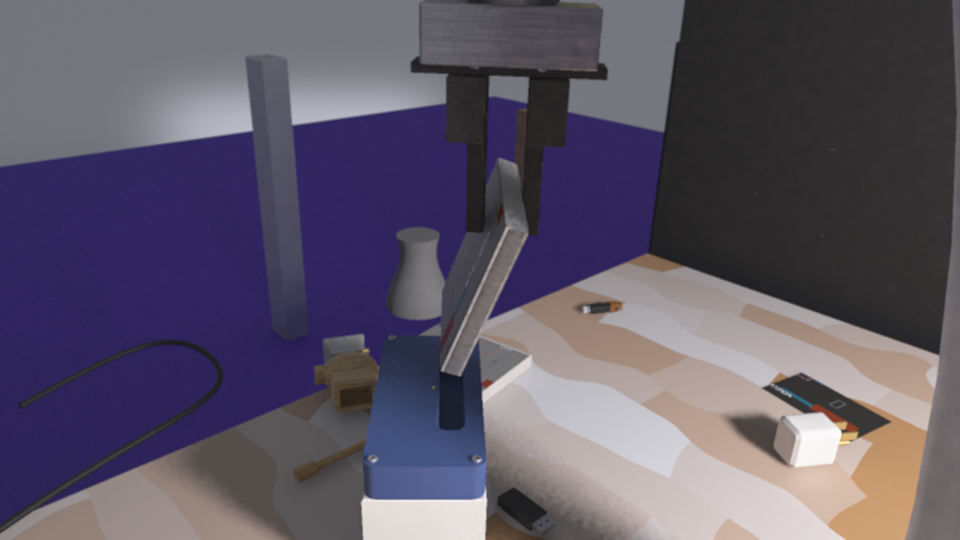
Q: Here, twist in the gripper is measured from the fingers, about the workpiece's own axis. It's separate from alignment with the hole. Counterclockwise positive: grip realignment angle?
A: -6°
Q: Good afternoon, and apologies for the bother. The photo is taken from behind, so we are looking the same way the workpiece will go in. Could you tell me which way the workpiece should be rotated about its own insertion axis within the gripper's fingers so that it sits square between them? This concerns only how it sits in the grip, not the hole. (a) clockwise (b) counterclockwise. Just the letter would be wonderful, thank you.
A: a
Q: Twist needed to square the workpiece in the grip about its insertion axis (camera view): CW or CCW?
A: CW
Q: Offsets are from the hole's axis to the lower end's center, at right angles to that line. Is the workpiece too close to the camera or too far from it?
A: Too far
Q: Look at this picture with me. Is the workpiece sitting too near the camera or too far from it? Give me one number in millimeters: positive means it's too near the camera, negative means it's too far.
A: -11.4 mm
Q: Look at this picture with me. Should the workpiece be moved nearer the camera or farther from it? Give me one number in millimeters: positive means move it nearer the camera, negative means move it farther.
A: +11.4 mm
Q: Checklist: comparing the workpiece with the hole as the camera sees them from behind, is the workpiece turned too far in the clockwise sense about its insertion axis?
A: No
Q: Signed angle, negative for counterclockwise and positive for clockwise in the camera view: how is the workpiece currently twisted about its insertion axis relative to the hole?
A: -2°
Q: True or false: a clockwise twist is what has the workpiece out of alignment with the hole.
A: False
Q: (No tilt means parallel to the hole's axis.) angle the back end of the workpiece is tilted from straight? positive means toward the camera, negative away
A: +9°
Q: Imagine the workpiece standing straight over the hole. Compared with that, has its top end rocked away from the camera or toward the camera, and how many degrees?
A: Toward the camera, 9 degrees.
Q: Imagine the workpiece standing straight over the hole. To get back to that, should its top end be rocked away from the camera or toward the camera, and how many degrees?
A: Away from the camera, 9 degrees.
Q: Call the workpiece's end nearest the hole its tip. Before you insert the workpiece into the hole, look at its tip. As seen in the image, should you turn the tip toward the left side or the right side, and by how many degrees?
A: The right side, 19 degrees
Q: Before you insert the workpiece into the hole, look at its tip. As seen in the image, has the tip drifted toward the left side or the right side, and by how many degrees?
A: The left side, 19 degrees
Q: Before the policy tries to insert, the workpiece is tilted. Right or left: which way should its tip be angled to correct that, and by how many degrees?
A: Right, 19 degrees
